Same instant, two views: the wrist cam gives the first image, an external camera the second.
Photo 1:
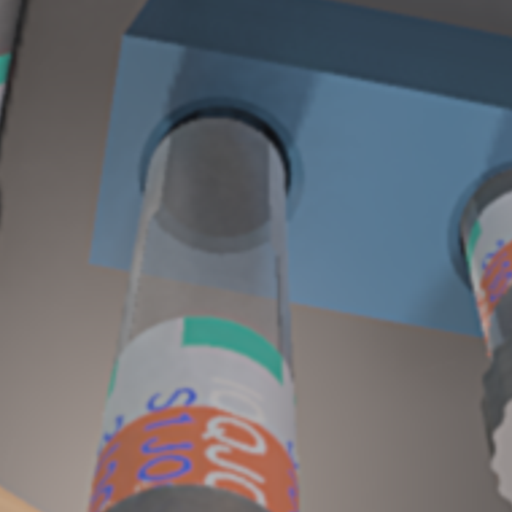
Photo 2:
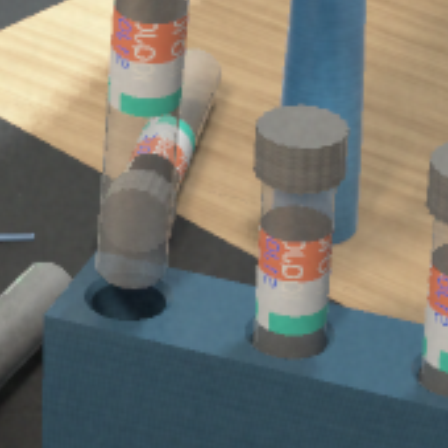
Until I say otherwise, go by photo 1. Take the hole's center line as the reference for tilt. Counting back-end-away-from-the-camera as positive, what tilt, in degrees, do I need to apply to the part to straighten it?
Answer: -4 degrees
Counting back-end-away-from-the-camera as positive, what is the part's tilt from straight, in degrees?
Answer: 4 degrees
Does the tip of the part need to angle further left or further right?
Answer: Further right
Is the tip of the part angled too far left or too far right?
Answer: Too far left
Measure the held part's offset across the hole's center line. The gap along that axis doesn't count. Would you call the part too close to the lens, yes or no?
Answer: Yes
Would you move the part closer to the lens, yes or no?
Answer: No
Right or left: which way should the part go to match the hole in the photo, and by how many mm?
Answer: Right, 0.6 mm
